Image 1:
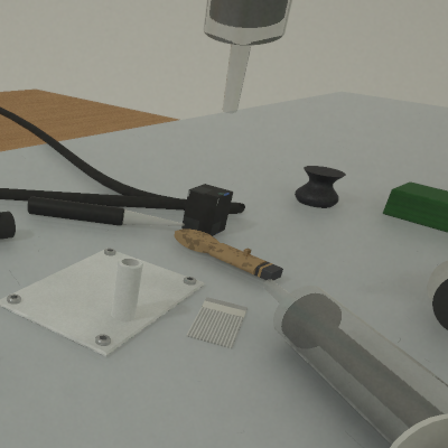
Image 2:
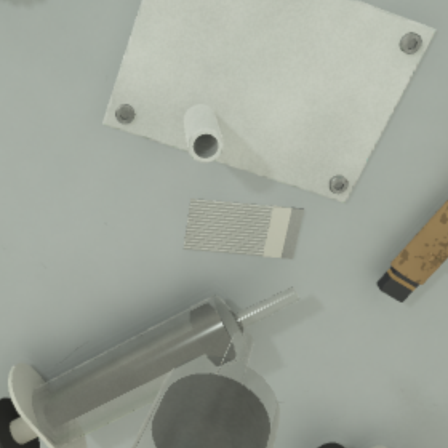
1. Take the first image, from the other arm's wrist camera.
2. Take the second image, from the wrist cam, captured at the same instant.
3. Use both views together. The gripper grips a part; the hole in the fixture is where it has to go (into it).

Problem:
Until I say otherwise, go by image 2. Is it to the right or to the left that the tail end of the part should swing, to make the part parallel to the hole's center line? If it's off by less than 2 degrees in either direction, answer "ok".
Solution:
Right

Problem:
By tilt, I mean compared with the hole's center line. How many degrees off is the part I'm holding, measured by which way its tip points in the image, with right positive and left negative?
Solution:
17.1°

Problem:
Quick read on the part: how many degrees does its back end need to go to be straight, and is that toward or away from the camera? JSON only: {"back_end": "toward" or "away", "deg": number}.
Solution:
{"back_end": "away", "deg": 5.5}

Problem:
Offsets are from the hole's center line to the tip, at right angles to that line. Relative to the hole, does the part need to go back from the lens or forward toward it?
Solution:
Forward toward the lens, 25 mm.

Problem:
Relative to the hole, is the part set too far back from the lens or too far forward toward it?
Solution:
Too far back from the lens, 25 mm.
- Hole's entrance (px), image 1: [130, 262]
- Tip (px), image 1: [229, 109]
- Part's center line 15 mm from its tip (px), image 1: [238, 60]
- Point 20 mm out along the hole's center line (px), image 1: [137, 211]
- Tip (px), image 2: [243, 340]
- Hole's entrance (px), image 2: [205, 146]
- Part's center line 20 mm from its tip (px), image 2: [223, 395]
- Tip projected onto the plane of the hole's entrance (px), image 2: [218, 228]
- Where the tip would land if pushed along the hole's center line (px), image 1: [196, 270]

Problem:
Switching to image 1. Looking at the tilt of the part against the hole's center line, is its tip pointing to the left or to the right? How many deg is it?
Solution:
Right, 3.0 degrees

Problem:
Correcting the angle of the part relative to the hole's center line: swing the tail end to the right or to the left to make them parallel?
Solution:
Right

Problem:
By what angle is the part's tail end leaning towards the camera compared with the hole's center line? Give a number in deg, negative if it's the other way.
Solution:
17.7
